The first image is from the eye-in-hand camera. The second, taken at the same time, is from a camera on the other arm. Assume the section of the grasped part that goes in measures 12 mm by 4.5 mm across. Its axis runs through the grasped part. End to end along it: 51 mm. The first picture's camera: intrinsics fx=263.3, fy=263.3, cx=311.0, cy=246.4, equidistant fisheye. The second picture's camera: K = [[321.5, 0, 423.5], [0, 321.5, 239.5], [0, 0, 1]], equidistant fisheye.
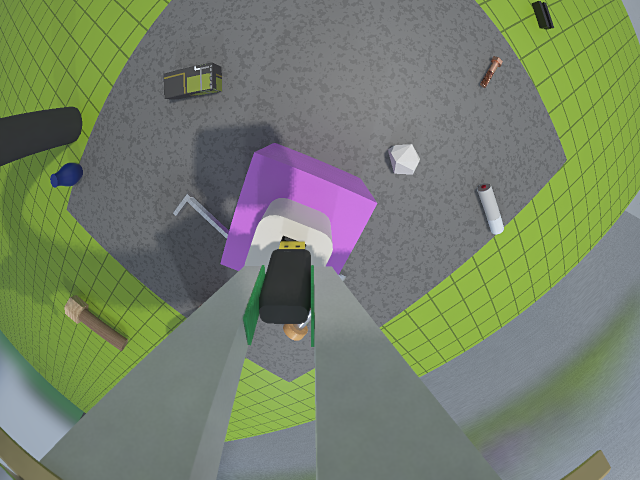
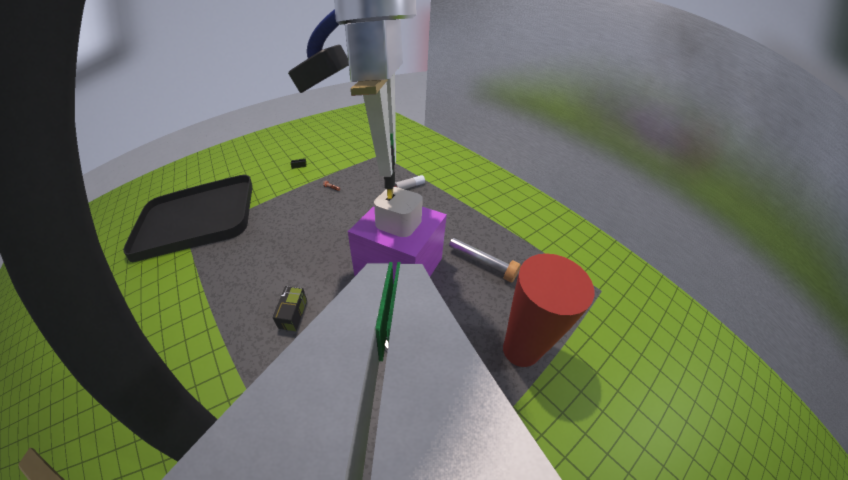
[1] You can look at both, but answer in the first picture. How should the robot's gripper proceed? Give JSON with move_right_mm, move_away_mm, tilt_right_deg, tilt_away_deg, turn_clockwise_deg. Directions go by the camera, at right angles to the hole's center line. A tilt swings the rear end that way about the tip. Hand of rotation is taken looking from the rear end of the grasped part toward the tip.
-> {"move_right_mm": 0.0, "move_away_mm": 0.0, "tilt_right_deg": -2, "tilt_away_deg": 2, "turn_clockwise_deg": 23}
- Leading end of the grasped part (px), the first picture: x=292, y=245
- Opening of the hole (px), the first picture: x=293, y=244
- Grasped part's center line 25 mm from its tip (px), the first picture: x=289, y=272
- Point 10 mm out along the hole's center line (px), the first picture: x=291, y=253
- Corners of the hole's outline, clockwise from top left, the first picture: x=282, y=235, x=306, y=244, x=303, y=252, x=279, y=243
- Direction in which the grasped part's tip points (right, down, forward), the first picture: [0.00, -0.43, 0.90]
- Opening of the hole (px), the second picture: x=390, y=197
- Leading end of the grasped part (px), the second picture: x=390, y=195
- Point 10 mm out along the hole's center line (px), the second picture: x=390, y=188
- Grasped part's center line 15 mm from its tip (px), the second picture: x=389, y=182
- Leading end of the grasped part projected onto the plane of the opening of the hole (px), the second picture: x=390, y=197
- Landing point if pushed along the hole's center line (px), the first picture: x=293, y=244
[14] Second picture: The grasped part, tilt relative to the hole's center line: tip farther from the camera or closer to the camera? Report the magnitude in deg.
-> 2 deg closer
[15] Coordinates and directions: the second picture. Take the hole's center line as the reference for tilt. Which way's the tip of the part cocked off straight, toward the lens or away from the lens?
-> Toward
